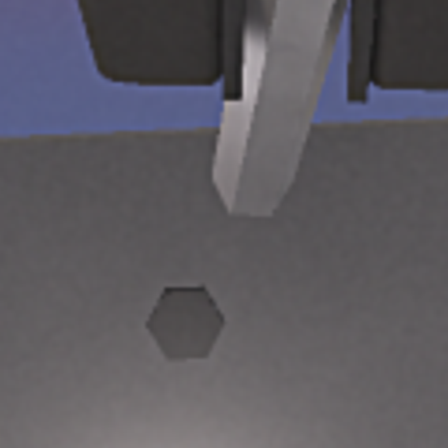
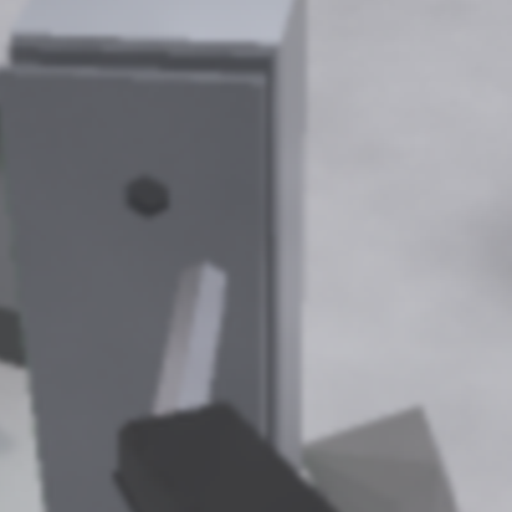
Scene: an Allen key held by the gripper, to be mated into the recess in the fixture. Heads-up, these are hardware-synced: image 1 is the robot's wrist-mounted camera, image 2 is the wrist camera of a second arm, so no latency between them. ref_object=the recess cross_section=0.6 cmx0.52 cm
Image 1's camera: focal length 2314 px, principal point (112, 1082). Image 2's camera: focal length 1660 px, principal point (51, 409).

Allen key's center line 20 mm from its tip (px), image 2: (183, 393)
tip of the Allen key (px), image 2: (203, 281)
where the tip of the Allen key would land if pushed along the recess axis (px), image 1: (247, 202)
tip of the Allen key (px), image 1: (252, 180)
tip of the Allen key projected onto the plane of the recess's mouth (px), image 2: (217, 236)

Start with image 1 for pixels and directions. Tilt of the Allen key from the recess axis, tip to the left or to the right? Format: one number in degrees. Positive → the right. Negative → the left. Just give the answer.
-1

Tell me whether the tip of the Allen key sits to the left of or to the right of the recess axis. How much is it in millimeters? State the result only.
right, 5 mm

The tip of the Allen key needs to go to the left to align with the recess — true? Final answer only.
yes
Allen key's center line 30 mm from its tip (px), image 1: (284, 47)
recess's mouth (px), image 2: (146, 196)

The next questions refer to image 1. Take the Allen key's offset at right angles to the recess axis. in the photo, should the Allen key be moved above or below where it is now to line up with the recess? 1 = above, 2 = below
2

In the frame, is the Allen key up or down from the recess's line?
It's up from the line in the frame.
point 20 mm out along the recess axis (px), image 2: (109, 293)
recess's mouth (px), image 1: (185, 323)
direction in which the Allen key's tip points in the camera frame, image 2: [0.17, -0.65, 0.74]

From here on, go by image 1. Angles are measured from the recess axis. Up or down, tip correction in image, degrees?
Up 4°

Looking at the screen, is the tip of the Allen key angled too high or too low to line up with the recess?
Too low
